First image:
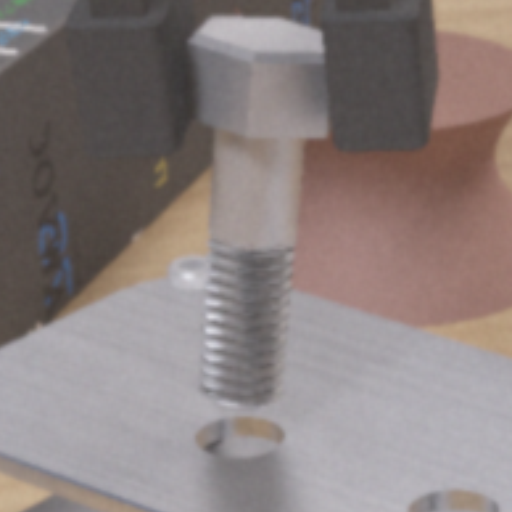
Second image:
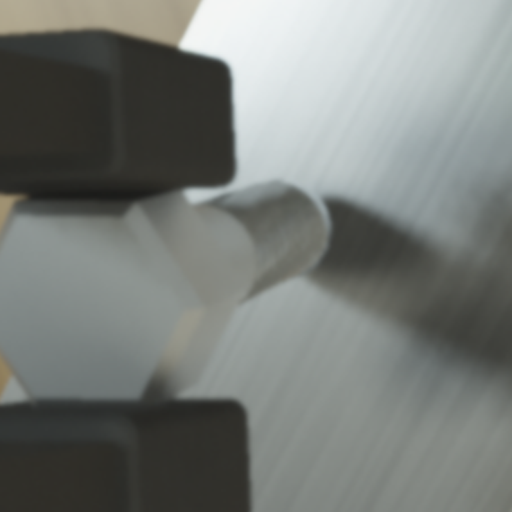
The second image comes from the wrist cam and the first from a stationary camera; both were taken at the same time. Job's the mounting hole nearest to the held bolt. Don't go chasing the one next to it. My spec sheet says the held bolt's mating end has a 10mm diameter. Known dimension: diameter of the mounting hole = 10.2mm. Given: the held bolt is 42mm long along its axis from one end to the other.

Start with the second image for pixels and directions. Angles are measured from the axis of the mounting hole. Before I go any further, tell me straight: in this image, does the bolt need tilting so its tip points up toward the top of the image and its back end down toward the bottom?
No
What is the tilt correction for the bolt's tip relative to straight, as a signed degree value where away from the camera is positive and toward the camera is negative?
-5.9°
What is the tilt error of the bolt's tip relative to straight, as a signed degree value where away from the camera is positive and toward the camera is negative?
+5.9°
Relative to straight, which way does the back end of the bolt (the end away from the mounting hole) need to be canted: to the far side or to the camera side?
Far side
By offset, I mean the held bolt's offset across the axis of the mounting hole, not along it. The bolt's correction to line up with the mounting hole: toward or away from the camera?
Away
